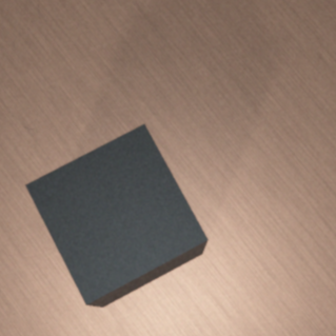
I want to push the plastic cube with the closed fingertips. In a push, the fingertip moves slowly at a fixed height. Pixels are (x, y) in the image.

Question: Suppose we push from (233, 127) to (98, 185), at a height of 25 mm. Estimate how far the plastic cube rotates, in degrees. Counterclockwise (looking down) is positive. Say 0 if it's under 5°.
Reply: 44
